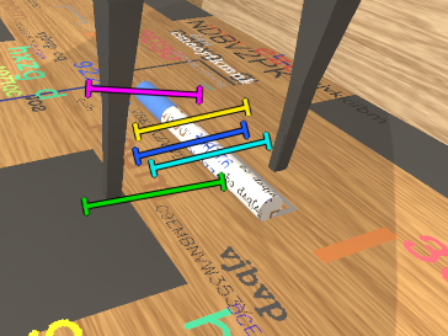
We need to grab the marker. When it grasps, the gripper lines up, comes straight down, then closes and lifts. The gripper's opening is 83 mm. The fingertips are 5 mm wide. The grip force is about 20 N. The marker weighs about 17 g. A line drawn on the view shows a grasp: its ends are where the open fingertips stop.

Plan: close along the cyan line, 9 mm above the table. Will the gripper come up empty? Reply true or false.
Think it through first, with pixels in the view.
Open fingertips: (152, 168) and (267, 141)
Way in: clear.
The fingers overlap it by 8 mm from their tips.
Width at the pads: 15 mm
Once gripped, the pads press on it about 5° from head-on.
Weight: about 17 g
Center of mass: (195, 138), 19 mm horizontally from the middle of where it's gripped
The pads can hold that.
Answer: false
